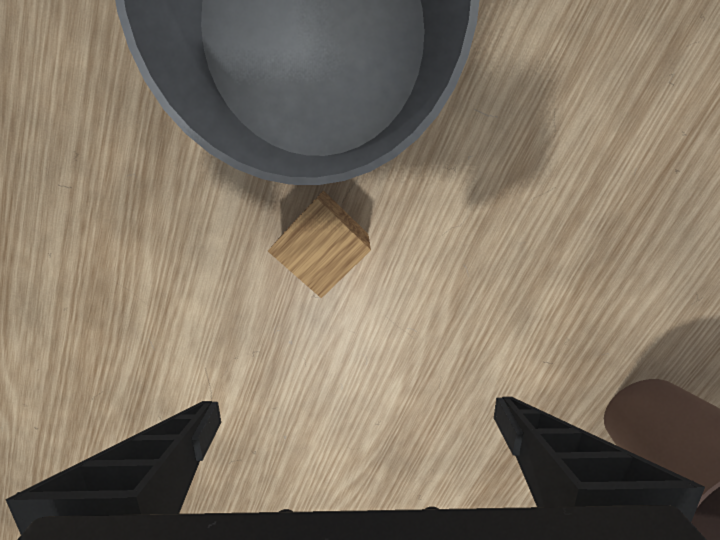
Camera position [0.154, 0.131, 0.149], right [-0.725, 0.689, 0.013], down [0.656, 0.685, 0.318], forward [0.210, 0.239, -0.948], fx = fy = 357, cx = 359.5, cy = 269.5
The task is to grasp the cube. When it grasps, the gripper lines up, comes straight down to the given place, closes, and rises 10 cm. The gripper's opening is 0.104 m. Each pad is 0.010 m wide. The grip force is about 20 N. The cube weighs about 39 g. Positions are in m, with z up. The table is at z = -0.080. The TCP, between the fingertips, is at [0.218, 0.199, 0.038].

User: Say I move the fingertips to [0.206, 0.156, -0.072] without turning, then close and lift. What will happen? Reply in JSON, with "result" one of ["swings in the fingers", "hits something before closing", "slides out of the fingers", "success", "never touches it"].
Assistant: {"result": "success"}

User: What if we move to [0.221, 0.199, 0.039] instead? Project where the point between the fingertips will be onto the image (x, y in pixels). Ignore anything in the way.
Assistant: [351, 416]

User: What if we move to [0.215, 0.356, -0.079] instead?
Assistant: [495, 422]

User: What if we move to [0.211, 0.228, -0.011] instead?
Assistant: [404, 371]

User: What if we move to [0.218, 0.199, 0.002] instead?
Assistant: [357, 357]
